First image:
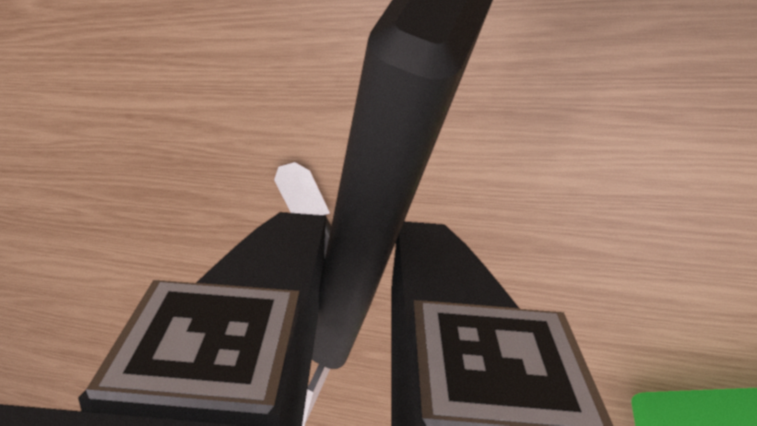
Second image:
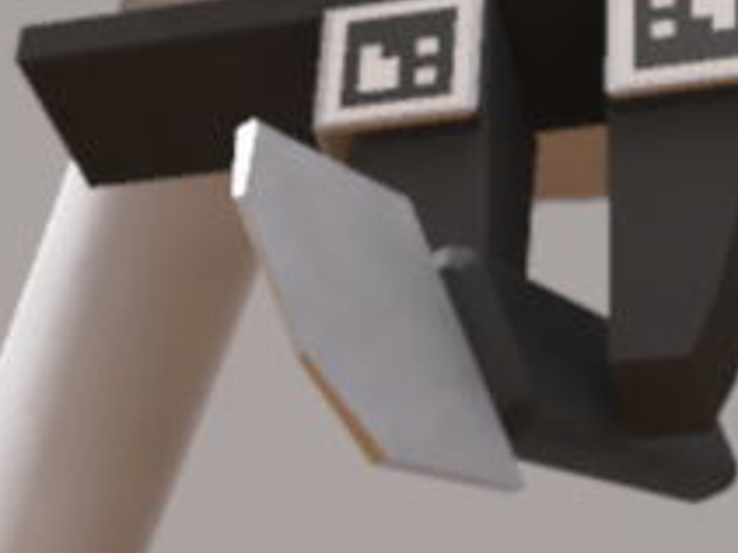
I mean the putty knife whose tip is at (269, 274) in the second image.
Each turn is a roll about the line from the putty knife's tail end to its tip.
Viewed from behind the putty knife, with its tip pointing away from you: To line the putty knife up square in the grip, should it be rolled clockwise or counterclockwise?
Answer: counterclockwise
